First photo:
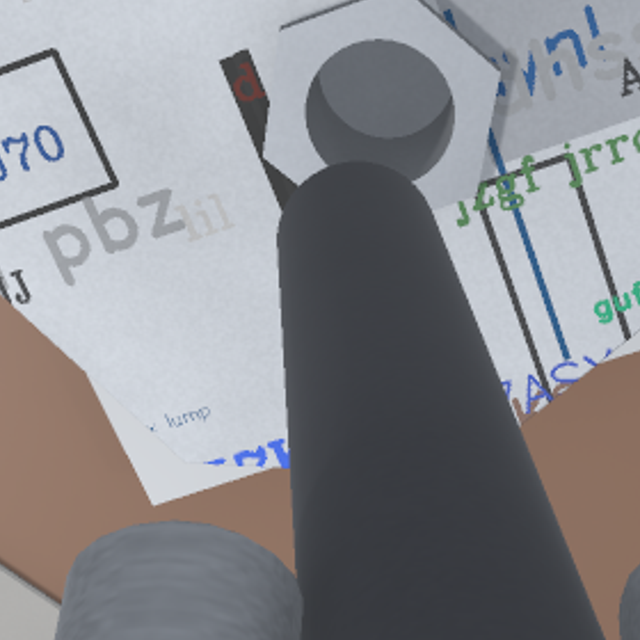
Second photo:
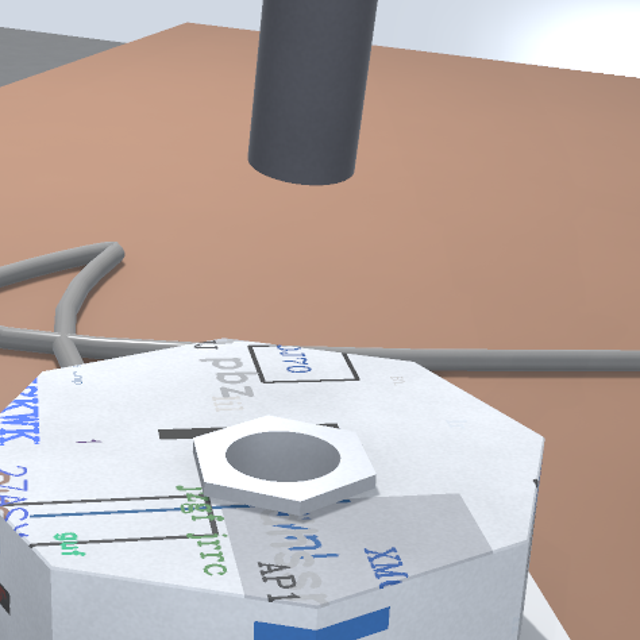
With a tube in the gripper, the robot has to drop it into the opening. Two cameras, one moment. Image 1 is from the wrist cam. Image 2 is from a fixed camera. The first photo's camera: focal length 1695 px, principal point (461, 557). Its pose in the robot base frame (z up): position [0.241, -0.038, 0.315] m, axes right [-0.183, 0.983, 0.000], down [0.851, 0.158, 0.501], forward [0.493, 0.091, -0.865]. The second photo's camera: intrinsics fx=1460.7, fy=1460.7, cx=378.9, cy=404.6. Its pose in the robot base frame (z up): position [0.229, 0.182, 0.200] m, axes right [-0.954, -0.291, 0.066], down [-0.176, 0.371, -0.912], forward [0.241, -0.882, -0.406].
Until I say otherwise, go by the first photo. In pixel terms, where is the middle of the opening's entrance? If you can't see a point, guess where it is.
(380, 115)
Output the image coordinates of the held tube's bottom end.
(357, 241)
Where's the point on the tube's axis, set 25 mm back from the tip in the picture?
(372, 308)
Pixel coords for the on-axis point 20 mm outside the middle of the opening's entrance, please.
(373, 159)
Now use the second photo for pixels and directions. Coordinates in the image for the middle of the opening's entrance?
(283, 455)
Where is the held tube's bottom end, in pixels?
(301, 163)
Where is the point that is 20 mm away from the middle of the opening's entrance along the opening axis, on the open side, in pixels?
(287, 350)
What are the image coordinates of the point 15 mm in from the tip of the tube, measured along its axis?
(311, 74)
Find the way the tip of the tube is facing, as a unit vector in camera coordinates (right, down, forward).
[-0.14, 0.85, 0.51]
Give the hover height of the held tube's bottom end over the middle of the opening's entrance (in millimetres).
53
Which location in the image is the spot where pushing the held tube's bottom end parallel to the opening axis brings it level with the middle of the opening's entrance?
(288, 455)
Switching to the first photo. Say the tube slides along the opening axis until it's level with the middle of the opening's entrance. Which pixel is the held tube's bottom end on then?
(378, 109)
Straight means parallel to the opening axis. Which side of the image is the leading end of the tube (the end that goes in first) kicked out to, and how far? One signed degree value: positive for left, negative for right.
6°
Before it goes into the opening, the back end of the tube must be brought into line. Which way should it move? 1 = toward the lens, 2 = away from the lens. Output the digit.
2
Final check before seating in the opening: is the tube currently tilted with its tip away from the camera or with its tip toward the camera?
It is tilted with its tip 6° away from the camera.
